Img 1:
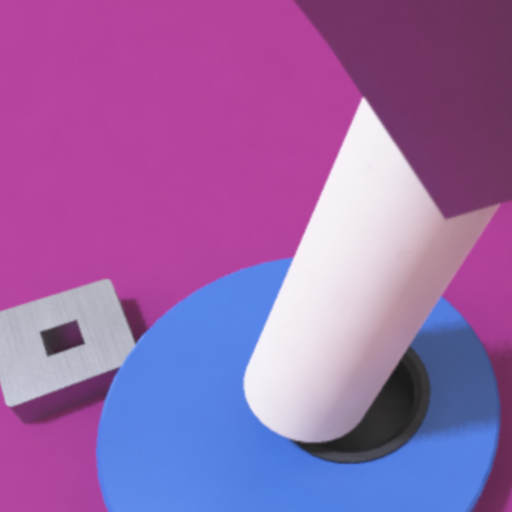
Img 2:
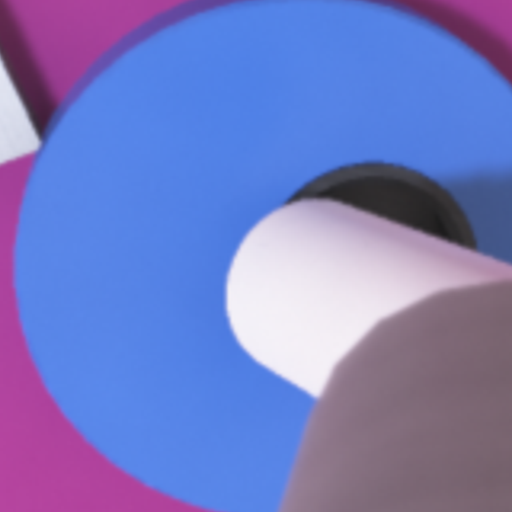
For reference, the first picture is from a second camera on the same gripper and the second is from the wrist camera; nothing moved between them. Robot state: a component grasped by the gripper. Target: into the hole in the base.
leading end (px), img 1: (309, 387)
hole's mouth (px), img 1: (355, 389)
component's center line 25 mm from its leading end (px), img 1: (340, 329)
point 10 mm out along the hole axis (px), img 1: (355, 372)
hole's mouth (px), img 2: (371, 271)
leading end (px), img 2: (310, 287)
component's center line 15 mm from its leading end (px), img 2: (351, 307)
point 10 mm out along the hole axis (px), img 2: (380, 289)
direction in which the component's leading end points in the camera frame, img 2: [-0.59, -0.24, 0.77]
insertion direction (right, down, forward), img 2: [-0.28, -0.36, 0.89]
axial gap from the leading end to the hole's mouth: 5.8 mm
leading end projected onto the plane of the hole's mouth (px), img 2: (306, 276)
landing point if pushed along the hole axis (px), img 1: (310, 397)
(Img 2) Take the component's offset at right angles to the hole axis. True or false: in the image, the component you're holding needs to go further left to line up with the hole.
False
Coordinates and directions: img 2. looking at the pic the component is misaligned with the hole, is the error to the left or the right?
to the left
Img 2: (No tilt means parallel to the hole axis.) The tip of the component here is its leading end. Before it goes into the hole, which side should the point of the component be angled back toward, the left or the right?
It should be angled back toward the right.
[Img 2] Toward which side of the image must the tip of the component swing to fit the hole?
Right
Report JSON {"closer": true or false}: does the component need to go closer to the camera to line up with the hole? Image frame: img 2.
{"closer": false}
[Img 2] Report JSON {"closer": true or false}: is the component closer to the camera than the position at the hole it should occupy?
{"closer": true}
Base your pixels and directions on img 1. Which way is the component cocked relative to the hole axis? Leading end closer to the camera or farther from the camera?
closer
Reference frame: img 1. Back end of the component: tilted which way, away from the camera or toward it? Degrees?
Away from the camera, 6°
